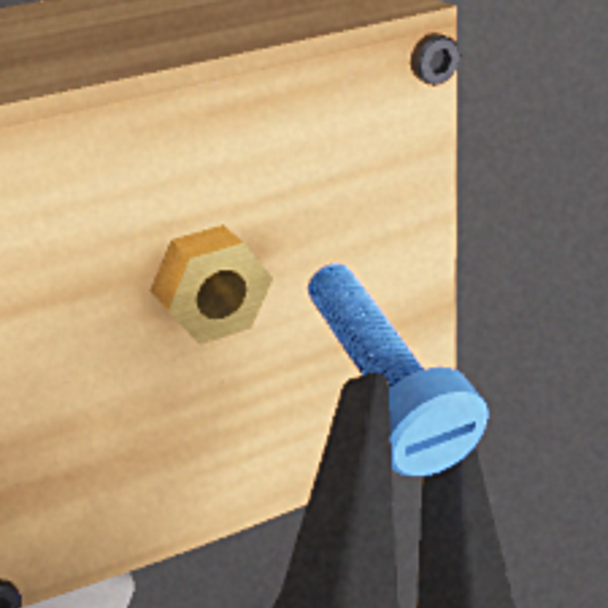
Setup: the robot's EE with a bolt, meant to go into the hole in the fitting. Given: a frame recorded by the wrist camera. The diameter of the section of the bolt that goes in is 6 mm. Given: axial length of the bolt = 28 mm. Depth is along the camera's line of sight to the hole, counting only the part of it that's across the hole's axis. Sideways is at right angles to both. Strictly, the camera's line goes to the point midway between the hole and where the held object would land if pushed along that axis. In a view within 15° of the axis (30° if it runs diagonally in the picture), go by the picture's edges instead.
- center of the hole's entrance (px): (221, 294)
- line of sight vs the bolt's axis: 44.2 deg
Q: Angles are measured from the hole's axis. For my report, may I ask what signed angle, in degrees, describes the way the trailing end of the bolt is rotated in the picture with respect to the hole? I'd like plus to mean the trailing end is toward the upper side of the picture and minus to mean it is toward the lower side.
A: -10.8°
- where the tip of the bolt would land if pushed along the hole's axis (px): (298, 257)
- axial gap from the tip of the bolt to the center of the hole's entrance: 7.4 mm
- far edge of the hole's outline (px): (238, 309)
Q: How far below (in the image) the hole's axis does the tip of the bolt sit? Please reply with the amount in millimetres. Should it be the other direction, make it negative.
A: -9.7
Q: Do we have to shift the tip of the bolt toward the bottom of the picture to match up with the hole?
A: yes
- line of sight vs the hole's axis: 37.9 deg
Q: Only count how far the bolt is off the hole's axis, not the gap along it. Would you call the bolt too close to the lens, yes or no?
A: No
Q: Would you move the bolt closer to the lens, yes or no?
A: Yes
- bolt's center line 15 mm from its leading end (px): (384, 361)
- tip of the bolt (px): (329, 282)
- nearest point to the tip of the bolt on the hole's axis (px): (249, 323)
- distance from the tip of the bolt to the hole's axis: 10.8 mm
